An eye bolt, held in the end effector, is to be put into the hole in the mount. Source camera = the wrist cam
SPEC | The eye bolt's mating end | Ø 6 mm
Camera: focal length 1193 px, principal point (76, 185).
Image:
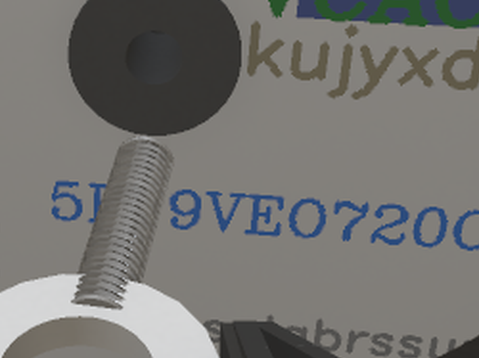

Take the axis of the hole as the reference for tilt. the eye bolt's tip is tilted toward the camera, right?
yes

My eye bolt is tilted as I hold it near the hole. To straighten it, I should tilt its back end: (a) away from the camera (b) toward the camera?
b

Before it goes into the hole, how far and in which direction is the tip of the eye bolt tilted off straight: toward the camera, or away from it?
11° toward the camera

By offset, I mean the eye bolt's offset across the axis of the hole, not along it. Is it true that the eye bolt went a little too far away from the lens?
Yes

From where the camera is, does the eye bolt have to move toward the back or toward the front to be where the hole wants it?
front

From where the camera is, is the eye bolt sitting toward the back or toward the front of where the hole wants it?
back

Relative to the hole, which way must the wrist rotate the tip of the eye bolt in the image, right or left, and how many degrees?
Left, 5 degrees

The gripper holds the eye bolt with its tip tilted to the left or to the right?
The tip is tilted to the right.

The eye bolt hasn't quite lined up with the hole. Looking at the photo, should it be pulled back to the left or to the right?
It should be pulled back to the left.

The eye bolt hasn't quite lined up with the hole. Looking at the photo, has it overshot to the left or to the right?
It has overshot to the right.
